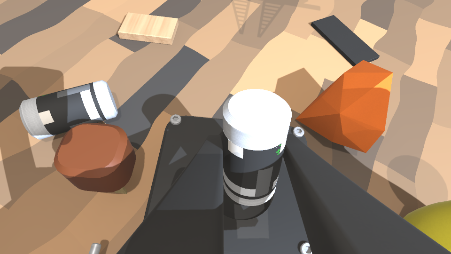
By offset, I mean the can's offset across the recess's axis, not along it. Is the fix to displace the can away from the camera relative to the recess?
Yes
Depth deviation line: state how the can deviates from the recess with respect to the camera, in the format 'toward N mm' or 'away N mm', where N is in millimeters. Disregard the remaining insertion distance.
toward 1.9 mm
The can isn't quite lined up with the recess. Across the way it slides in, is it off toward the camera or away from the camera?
toward
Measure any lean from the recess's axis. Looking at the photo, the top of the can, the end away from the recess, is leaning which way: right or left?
left
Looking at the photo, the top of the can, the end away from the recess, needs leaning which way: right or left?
right
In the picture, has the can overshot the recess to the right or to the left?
It has overshot to the right.
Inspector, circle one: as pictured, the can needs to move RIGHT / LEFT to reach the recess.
Left
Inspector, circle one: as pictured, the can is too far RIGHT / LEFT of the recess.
Right
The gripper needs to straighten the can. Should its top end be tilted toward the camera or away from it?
toward
